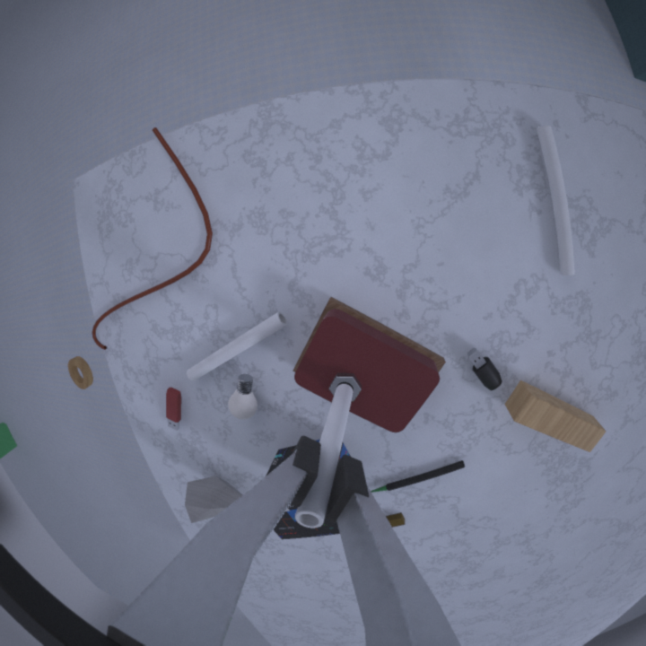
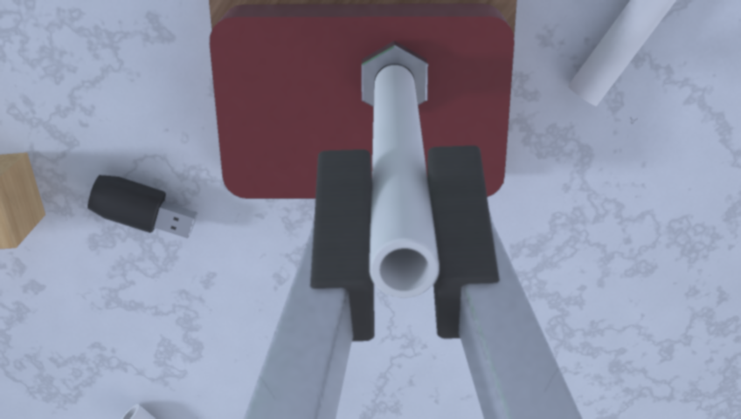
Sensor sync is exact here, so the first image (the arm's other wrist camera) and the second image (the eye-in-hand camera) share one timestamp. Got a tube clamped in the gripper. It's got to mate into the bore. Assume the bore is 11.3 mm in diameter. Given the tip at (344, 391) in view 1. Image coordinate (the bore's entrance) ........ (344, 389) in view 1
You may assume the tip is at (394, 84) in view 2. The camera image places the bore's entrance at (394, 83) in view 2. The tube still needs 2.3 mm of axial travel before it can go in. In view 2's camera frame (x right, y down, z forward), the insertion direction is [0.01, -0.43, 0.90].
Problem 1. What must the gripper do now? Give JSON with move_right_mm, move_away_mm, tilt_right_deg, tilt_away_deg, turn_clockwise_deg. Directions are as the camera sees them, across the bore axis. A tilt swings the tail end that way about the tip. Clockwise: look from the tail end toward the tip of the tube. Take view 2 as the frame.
{"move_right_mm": 0.0, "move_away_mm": 0.2, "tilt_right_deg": 0, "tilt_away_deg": 0, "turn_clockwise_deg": 0}
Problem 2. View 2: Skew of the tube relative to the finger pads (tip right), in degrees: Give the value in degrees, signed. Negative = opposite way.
0
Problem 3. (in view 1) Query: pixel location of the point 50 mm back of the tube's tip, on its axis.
(331, 440)
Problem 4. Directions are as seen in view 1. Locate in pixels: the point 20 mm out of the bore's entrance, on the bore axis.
(340, 406)
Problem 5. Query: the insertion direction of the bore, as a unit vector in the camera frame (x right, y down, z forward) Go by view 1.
[0.19, -0.30, 0.94]
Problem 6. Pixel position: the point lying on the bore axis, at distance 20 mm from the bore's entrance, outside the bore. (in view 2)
(395, 105)
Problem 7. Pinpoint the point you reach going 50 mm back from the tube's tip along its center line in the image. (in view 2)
(398, 151)
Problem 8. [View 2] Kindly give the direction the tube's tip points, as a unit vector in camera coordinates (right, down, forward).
[0.01, -0.43, 0.90]
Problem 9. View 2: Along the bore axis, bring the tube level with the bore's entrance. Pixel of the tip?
(394, 82)
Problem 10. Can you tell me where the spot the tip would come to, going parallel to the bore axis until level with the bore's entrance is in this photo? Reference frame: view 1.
(344, 389)
